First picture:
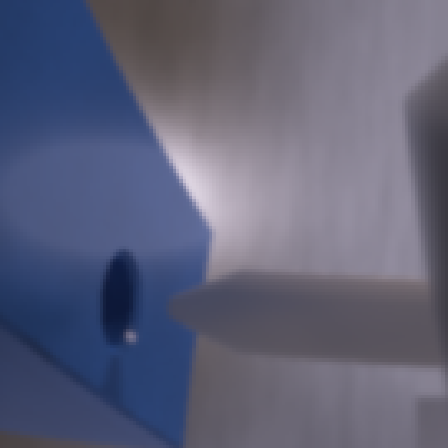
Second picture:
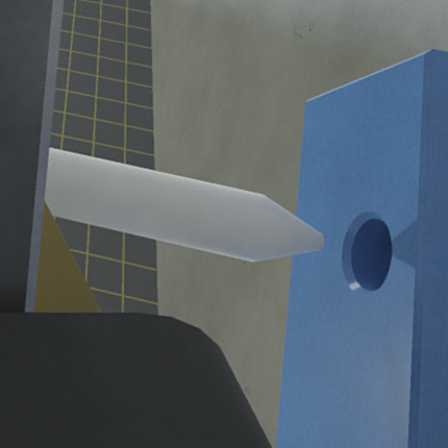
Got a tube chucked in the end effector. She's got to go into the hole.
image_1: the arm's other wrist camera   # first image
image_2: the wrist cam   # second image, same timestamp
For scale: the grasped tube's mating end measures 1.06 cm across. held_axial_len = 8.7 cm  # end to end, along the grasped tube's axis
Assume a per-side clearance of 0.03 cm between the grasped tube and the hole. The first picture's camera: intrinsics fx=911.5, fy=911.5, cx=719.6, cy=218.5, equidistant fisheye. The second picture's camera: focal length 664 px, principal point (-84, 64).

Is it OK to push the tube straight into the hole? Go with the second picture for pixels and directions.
Yes. It's lined up and straight, so slide it straight in.
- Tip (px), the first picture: (171, 307)
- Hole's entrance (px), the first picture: (122, 302)
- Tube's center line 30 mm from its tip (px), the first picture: (407, 322)
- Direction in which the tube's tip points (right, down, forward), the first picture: [-0.97, -0.05, -0.23]
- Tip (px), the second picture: (319, 241)
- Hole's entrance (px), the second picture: (365, 252)
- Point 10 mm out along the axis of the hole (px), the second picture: (298, 237)
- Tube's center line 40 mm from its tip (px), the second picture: (63, 184)
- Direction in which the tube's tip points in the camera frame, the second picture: [0.97, 0.21, -0.11]
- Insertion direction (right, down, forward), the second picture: [0.97, 0.20, -0.11]
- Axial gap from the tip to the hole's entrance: 7 mm
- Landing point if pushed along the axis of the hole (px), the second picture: (365, 252)
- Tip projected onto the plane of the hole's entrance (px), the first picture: (122, 303)
